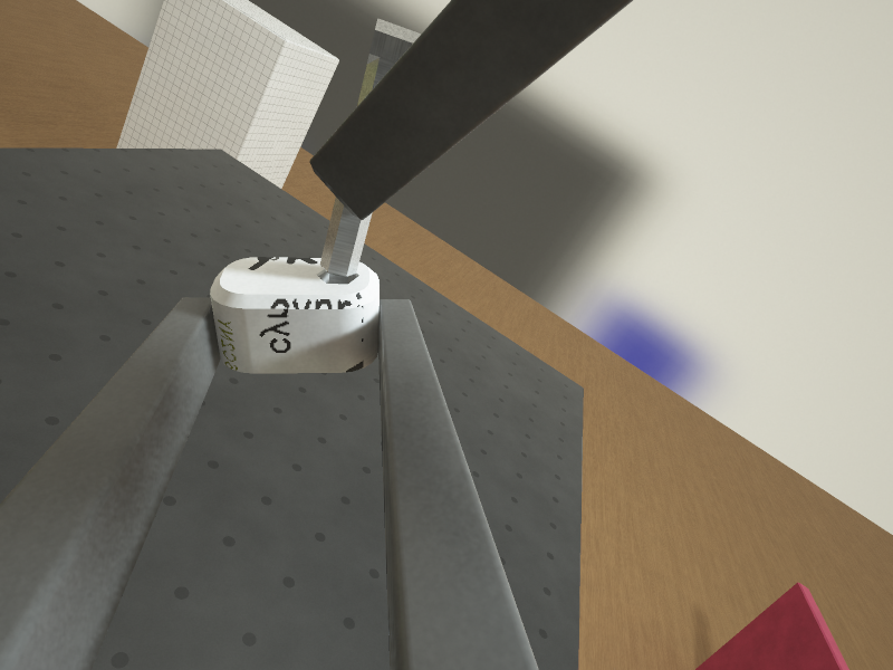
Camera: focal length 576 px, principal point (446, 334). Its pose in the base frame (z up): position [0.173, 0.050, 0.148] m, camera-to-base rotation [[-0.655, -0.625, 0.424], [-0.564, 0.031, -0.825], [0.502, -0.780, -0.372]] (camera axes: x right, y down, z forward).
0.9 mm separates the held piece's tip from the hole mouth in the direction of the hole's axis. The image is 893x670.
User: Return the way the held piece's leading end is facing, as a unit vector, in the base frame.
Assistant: [-0.17, -0.14, -0.98]
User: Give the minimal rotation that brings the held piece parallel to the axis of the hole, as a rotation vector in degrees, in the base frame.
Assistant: [-14, 5, 2]
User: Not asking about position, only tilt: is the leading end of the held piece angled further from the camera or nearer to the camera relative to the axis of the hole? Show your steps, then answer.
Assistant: If it were straight, the held piece would be seen about 63° from end-on
It's seen about 69° from end-on
Its rear end leans 69 - 63 = 6° further from the camera, so its leading end points nearer to the camera
=> Nearer
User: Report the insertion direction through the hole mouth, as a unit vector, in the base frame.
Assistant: [-0.25, -0.37, -0.89]
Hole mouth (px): (337, 275)
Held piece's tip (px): (337, 270)
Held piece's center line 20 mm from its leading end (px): (363, 167)
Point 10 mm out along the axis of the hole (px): (336, 225)
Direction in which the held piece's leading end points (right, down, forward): [-0.30, 0.86, 0.41]
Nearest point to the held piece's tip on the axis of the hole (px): (337, 271)
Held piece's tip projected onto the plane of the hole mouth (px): (337, 274)
